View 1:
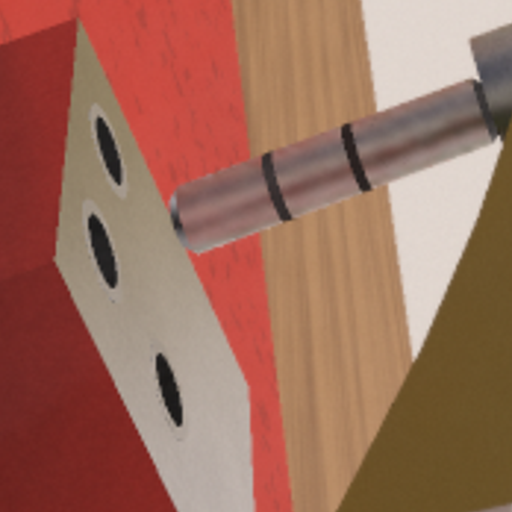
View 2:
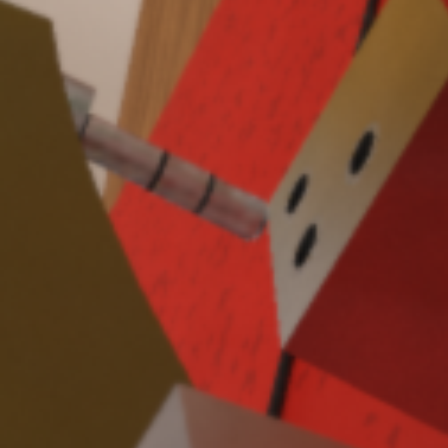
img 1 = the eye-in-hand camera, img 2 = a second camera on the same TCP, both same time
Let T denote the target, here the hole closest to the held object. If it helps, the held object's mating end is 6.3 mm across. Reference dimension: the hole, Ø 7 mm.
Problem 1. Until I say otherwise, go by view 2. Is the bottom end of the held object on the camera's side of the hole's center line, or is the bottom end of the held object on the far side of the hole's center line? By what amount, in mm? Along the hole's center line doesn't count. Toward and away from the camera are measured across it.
camera's side, 0.1 mm
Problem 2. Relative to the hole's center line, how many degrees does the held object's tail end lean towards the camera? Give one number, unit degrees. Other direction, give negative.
0
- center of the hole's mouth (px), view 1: (102, 250)
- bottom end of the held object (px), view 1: (177, 223)
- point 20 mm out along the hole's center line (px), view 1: (315, 172)
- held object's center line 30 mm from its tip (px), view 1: (492, 107)
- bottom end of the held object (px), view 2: (261, 224)
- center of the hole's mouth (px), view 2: (305, 246)
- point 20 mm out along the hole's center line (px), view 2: (181, 182)
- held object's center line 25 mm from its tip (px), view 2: (106, 145)
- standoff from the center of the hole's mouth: 7.0 mm
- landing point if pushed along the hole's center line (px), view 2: (306, 246)
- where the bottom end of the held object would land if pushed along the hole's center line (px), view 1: (102, 251)
